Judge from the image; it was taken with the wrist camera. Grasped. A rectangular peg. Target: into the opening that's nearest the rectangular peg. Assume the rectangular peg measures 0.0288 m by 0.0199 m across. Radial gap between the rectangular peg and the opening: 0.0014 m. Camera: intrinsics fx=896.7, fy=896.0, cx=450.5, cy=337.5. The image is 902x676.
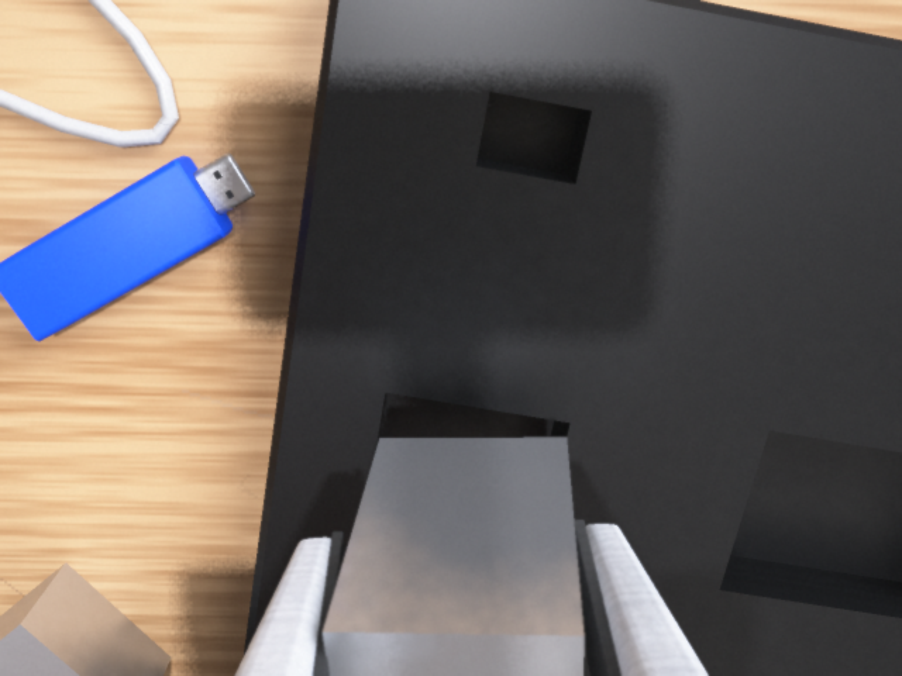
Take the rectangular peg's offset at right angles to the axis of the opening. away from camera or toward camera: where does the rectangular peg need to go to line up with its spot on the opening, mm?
away from camera, 1.5 mm

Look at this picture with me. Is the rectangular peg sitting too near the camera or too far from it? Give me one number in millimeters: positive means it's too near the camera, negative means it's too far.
+1.5 mm

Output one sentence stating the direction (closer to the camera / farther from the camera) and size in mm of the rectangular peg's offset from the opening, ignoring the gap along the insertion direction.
The rectangular peg is 1.5 mm closer to the camera.

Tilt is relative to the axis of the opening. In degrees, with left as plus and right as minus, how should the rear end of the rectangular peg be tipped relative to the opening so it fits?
-5°

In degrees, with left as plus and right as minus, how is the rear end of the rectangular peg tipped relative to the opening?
+5°

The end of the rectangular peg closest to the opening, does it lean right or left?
It leans right.

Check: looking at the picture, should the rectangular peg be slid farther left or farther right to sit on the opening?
Farther left

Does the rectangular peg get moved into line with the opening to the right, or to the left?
left

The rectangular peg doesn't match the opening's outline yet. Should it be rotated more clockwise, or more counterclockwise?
It should be rotated more clockwise.

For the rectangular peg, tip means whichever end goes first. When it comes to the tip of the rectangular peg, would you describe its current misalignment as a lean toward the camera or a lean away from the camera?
Toward

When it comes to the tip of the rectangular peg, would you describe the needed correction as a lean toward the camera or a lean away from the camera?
Away
